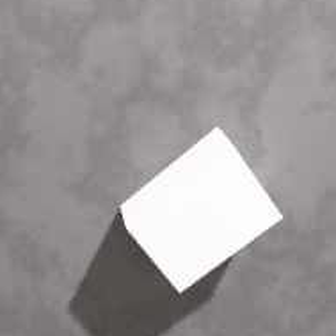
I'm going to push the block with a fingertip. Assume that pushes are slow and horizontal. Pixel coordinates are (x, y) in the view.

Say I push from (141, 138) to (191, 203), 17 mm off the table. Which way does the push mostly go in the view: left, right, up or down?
down

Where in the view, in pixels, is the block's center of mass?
(198, 211)

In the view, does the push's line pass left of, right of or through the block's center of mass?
Through it

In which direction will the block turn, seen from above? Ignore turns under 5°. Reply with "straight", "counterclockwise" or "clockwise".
straight
